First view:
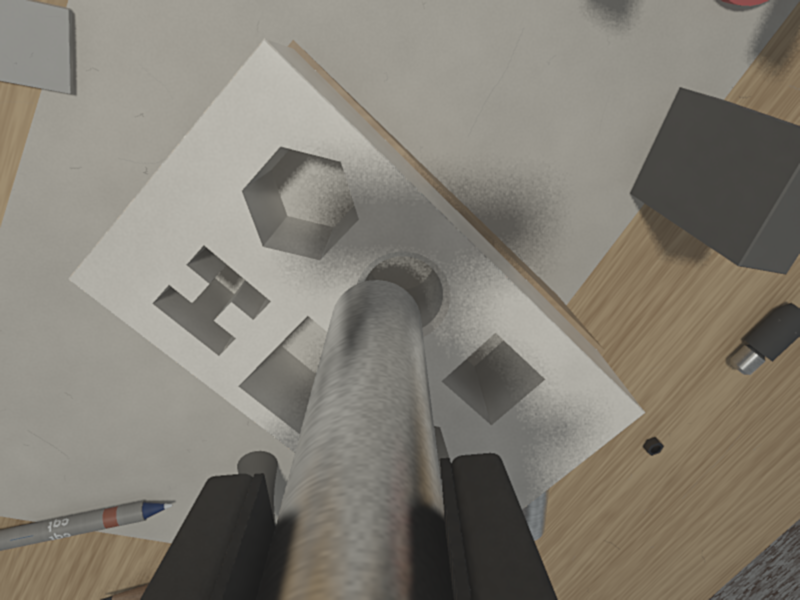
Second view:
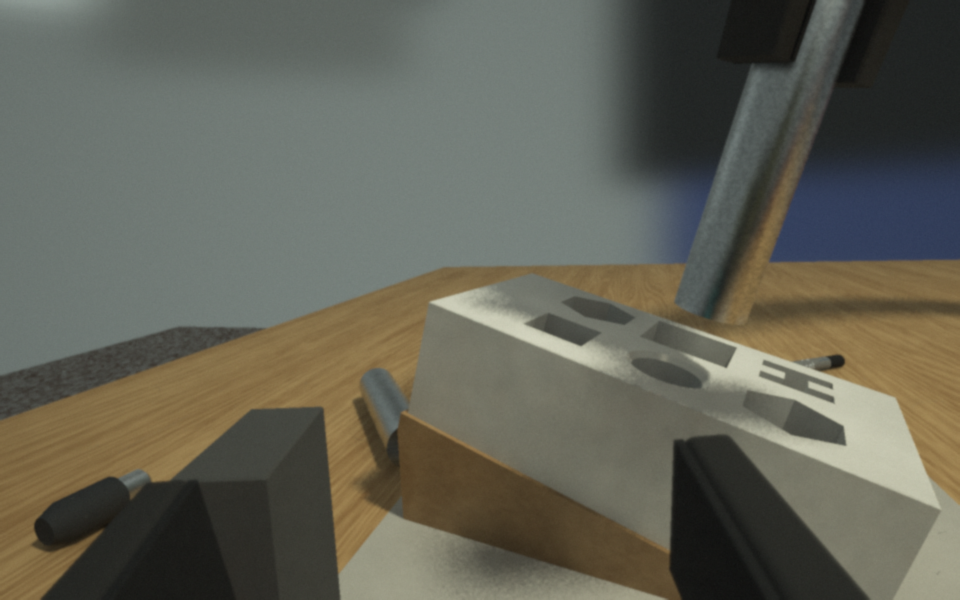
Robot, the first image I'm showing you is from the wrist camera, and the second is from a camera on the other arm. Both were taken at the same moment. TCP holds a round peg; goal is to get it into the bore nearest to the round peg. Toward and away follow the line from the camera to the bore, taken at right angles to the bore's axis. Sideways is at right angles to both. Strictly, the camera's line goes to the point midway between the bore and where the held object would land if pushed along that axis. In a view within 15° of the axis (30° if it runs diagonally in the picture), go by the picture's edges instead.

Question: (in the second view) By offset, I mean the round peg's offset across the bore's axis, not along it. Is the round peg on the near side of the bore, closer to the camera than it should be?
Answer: No
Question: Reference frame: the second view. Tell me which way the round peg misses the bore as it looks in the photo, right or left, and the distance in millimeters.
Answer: Right, 6 millimeters
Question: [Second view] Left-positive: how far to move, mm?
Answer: 6 mm
